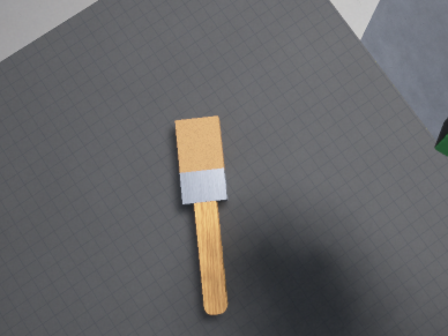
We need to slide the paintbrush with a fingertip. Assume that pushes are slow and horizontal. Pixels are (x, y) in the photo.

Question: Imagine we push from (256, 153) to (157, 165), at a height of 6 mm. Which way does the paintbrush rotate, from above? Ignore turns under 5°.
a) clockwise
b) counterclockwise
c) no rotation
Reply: b
